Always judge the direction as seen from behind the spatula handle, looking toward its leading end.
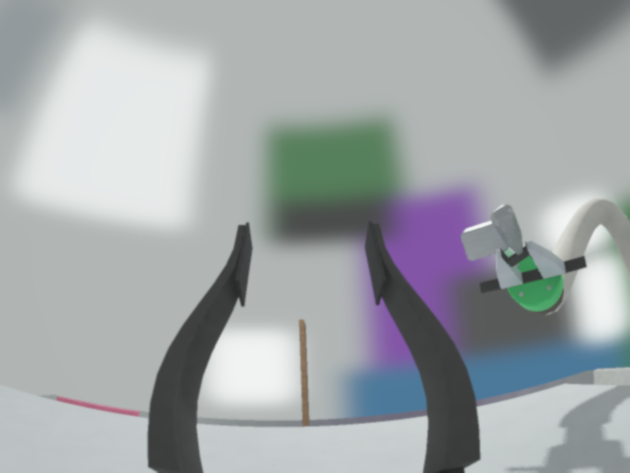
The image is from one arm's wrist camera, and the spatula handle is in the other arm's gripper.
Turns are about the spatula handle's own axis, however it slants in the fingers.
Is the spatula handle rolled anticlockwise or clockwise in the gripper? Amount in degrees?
clockwise, 20°
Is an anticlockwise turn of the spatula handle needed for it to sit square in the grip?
yes
